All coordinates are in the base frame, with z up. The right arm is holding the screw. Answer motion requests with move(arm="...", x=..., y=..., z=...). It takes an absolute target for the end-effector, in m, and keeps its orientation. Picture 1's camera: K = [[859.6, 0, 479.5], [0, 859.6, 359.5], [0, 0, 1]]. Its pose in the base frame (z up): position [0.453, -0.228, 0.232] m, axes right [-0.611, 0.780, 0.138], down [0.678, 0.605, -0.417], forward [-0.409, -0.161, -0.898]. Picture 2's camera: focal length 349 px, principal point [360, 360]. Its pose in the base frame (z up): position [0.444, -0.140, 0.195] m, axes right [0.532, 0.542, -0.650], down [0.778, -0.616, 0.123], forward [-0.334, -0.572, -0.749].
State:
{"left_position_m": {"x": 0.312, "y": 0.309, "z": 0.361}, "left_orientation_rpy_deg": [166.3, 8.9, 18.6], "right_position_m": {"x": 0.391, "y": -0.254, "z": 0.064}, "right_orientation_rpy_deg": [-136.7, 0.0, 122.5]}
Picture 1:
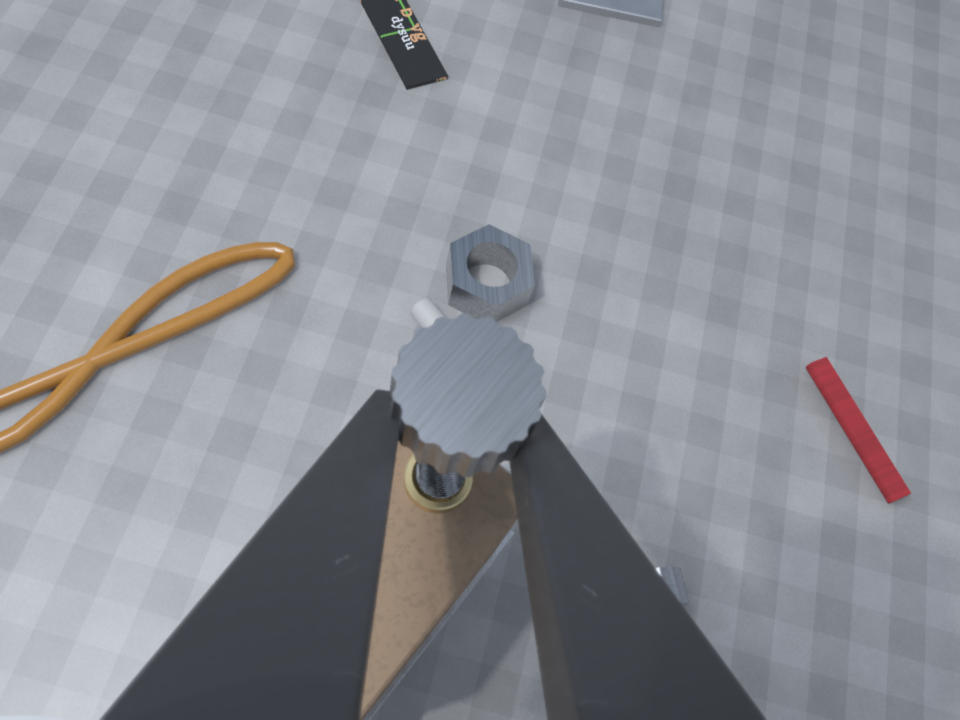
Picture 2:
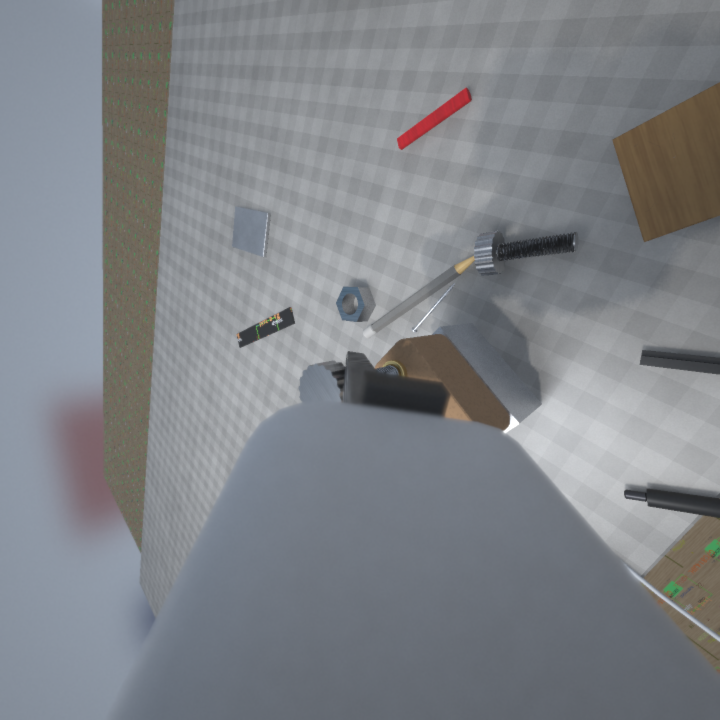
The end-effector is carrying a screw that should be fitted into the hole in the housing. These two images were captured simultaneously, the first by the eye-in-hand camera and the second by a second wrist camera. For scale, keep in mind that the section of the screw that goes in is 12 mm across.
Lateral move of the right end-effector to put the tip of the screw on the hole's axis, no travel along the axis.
move(arm="right", x=0.391, y=-0.254, z=0.064)

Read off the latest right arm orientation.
[-136.7, 0.0, 122.5]
